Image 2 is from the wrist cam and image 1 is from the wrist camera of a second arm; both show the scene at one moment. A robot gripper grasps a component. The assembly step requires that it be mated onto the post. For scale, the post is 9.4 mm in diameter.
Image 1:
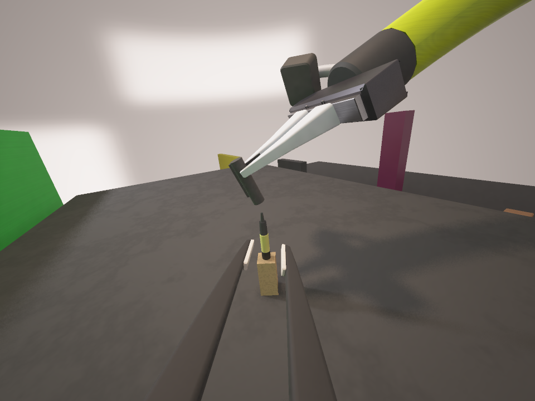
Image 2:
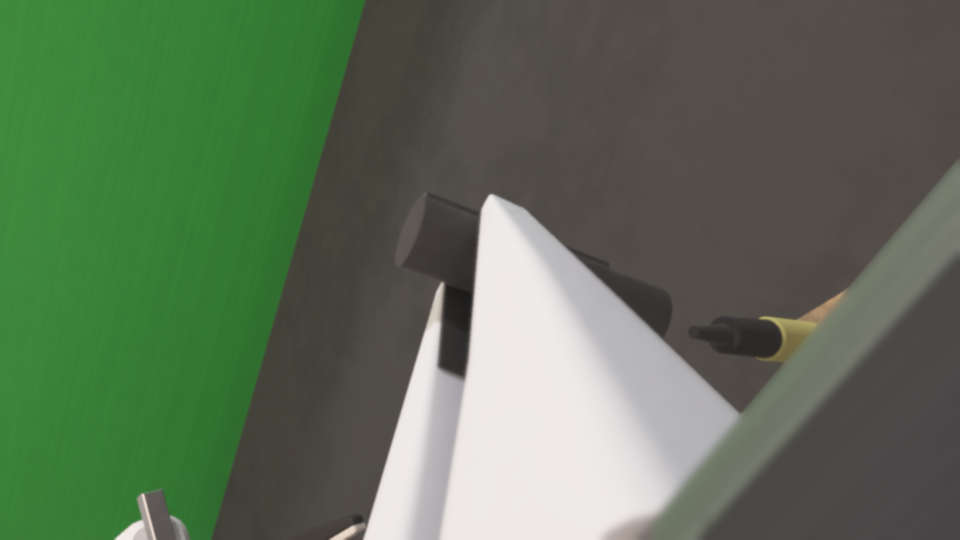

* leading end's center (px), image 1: (259, 201)
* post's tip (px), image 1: (261, 212)
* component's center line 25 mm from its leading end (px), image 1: (248, 183)
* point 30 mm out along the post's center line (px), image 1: (259, 188)
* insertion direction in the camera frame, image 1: [0.09, 0.94, 0.34]
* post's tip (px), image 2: (693, 332)
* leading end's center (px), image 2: (651, 320)
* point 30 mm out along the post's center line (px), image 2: (598, 323)
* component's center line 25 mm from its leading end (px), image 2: (547, 281)
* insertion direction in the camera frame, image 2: [0.78, 0.11, 0.61]
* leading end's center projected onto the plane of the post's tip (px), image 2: (693, 324)
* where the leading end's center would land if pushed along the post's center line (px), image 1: (260, 212)
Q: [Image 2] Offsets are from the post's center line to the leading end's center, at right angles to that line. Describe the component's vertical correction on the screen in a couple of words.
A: Move it down
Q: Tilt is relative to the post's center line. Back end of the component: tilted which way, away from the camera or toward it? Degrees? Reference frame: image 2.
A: Away from the camera, 18°
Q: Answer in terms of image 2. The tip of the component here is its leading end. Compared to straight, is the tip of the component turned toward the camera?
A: Yes
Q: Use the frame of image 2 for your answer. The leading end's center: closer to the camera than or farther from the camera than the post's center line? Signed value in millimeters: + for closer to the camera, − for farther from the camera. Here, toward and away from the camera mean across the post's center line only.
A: -0.2
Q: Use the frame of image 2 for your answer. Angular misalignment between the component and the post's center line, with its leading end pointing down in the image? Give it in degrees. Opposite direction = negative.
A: 13
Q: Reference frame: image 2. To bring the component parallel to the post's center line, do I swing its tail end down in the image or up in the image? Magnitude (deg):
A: 13° down
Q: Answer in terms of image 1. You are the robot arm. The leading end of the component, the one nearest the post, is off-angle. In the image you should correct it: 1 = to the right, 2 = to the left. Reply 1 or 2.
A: 2
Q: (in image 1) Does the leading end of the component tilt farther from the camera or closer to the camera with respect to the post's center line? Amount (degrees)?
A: 5° farther
